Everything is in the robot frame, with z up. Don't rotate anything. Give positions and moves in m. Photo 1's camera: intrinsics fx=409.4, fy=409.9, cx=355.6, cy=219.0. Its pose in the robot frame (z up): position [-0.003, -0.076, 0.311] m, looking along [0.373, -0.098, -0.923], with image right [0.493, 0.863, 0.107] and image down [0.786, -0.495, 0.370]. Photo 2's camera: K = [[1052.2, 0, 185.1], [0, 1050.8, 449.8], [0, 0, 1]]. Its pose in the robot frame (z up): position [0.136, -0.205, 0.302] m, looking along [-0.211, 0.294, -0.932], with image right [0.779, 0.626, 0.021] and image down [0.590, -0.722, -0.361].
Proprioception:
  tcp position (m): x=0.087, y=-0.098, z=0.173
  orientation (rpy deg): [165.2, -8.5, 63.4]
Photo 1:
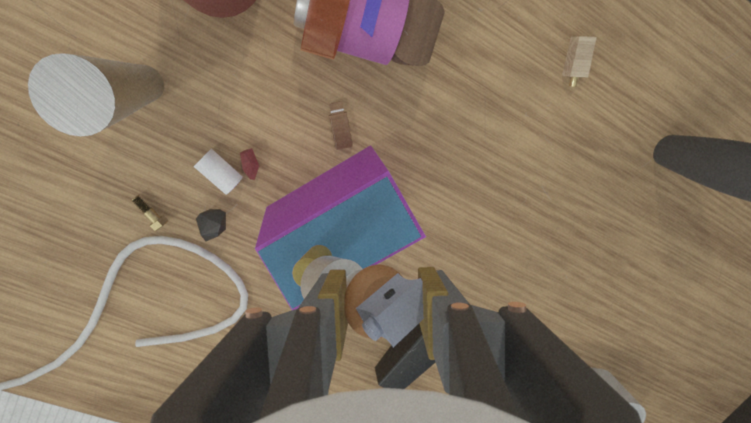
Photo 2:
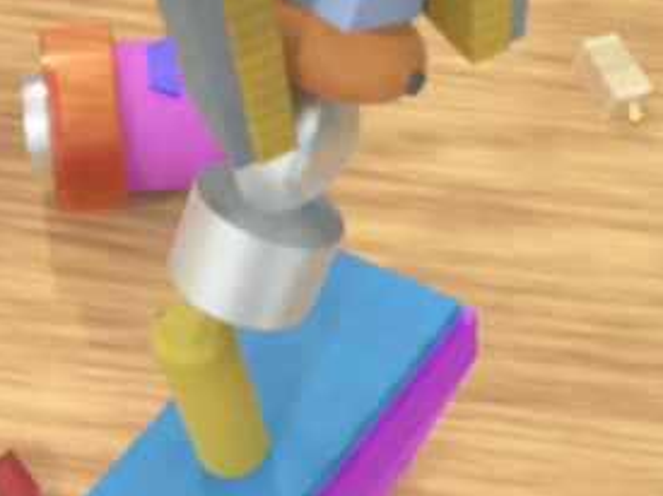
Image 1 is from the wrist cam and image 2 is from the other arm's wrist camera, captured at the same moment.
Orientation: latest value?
[165.2, -8.5, 63.4]
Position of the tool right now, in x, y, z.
x=0.087, y=-0.098, z=0.173
